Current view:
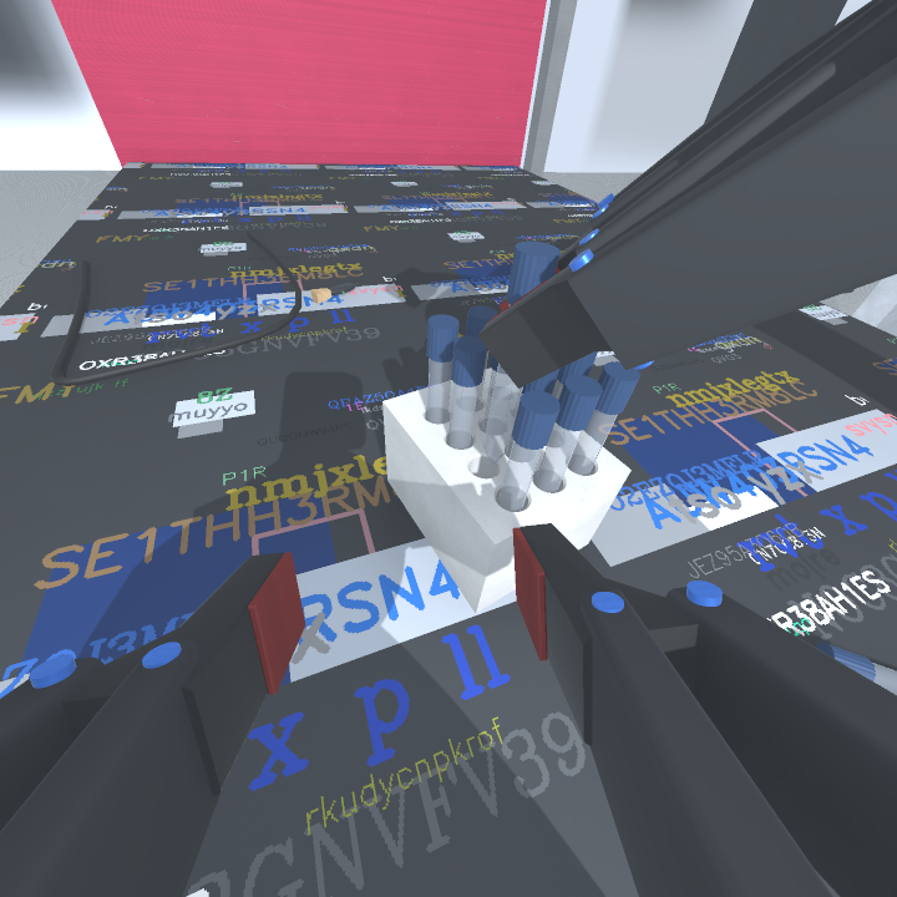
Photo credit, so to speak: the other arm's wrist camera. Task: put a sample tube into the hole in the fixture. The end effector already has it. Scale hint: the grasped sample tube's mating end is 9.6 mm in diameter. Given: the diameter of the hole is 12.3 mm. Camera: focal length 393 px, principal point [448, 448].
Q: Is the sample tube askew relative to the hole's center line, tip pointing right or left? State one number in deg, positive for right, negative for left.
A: 0
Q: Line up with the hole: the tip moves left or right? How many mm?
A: 3.0 mm left
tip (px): [492, 461]
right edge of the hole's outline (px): [499, 468]
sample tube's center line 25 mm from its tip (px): [502, 414]
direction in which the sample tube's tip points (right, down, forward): [-0.07, 0.71, 0.70]
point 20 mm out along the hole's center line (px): [491, 428]
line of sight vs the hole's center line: 44°
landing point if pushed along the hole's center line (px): [492, 463]
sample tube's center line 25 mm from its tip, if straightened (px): [502, 414]
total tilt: 0°
